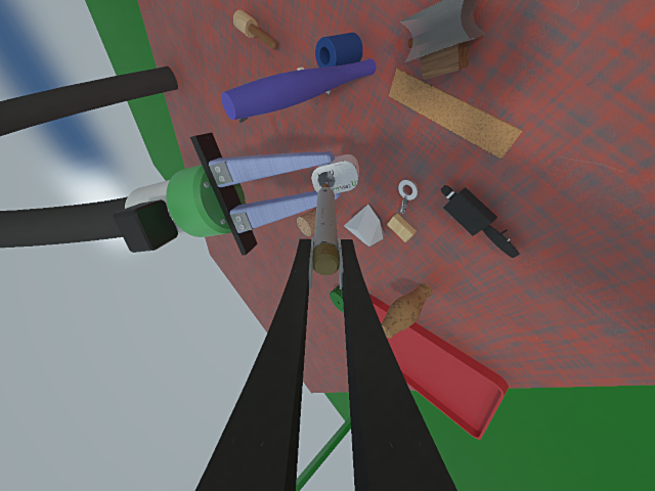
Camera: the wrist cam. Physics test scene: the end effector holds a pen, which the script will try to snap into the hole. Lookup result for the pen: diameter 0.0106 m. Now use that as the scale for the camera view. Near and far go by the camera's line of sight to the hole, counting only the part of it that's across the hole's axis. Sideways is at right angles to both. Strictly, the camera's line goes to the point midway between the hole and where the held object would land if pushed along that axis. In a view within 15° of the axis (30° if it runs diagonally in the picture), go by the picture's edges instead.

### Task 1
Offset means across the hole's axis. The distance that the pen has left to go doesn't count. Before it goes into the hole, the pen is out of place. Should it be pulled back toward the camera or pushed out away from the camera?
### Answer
Pushed out
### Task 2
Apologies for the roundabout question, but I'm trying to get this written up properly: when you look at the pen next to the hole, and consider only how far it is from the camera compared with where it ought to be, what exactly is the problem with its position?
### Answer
It's too close to the camera
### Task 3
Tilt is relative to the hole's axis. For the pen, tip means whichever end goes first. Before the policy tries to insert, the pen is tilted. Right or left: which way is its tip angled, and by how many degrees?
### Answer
Left, 9 degrees
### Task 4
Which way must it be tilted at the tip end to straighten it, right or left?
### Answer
right
